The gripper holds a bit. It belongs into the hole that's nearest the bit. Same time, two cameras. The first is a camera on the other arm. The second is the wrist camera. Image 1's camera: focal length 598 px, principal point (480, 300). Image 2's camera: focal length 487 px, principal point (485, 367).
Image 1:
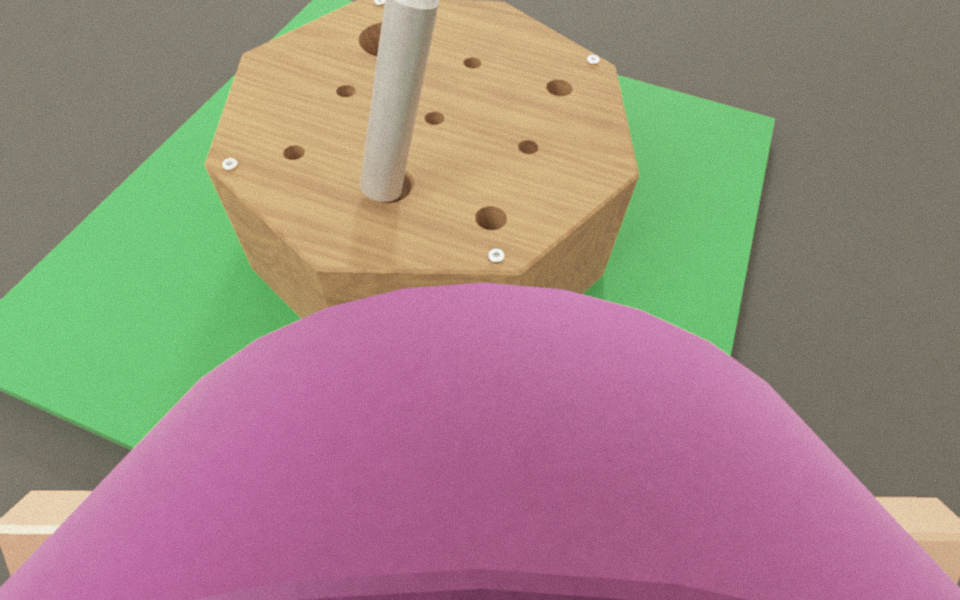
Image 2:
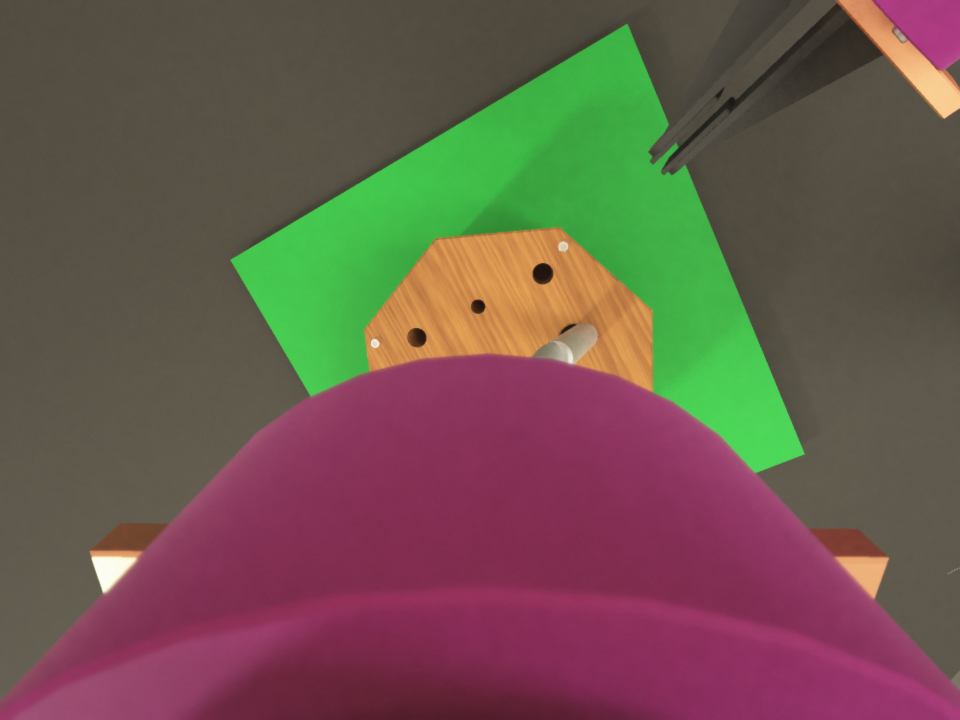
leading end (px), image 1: (380, 191)
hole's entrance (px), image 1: (389, 184)
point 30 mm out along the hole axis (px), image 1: (380, 108)
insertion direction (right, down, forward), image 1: [-0.04, 0.55, 0.83]
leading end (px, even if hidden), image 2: (584, 335)
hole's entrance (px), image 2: (574, 338)
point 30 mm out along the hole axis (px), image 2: (579, 350)
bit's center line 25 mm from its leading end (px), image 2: (574, 343)
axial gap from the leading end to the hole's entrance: 1.5 mm
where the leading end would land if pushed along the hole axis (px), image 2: (584, 335)
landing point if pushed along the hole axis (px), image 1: (380, 194)
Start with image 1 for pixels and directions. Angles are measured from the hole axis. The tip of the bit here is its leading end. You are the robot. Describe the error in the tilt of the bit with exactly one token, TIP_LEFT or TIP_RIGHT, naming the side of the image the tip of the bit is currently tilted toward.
TIP_LEFT
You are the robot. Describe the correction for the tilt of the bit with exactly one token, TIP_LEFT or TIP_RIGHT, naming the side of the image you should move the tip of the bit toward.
TIP_RIGHT
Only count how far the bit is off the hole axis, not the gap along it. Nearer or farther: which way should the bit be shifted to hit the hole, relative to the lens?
Farther
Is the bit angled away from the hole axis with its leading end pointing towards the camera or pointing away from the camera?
towards
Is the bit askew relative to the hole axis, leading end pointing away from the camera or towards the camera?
towards
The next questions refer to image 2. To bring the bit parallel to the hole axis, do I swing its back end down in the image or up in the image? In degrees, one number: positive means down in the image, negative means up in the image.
0.9
